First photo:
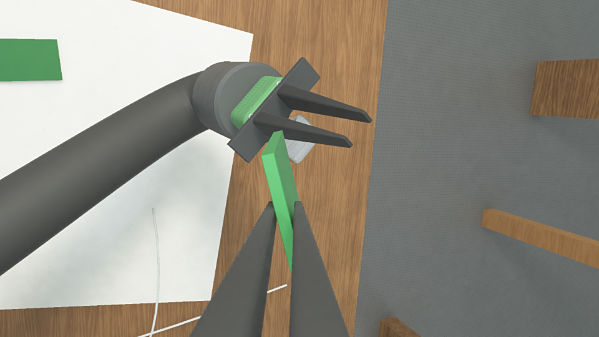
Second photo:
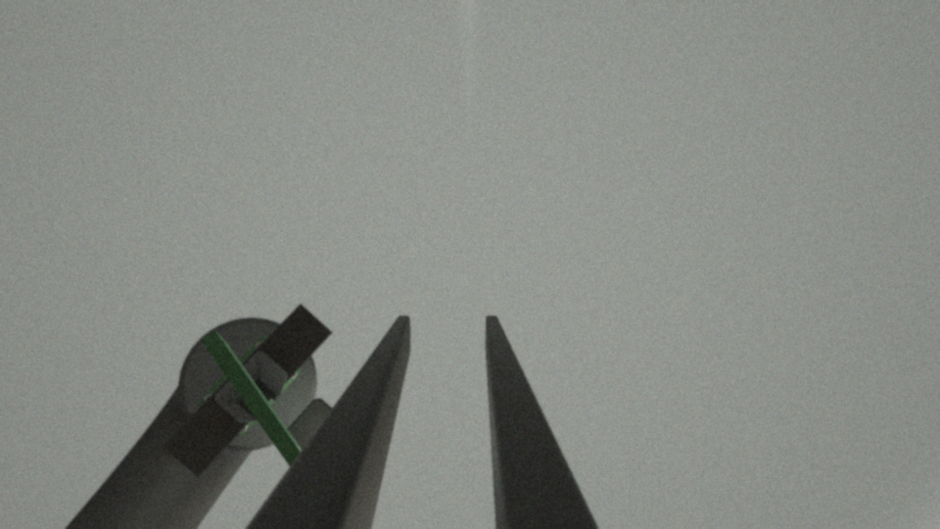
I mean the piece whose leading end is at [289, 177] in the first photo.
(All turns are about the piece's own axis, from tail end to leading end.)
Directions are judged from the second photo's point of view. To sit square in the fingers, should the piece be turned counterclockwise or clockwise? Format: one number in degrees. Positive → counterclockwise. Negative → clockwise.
13
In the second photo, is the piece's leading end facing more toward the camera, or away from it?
toward
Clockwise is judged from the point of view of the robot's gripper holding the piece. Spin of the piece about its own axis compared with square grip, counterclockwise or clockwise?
counterclockwise
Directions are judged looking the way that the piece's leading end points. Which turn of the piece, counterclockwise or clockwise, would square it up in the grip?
clockwise
